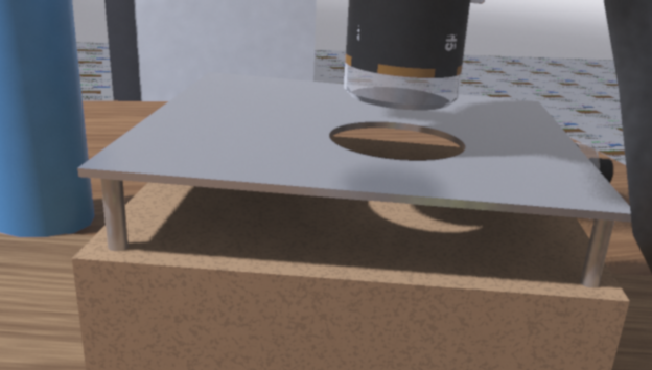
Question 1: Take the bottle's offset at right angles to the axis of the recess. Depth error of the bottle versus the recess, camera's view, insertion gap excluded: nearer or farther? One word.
nearer
